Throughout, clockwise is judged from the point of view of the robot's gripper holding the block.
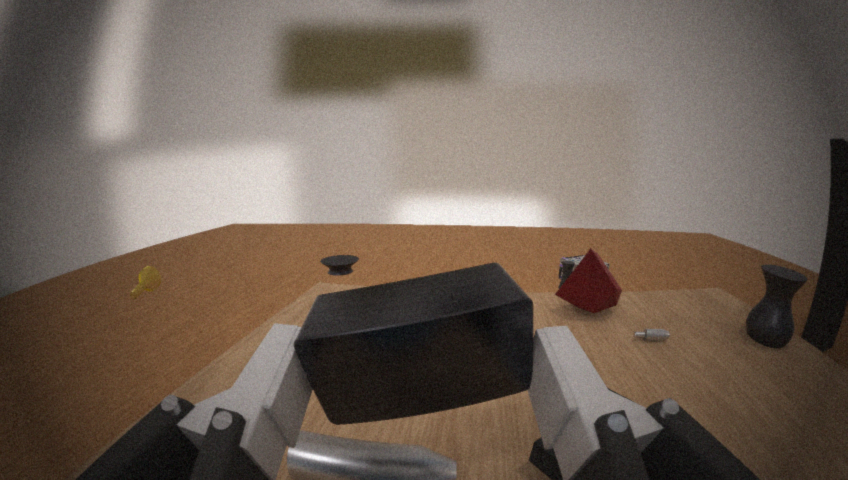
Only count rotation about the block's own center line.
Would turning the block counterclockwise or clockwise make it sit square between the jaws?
clockwise
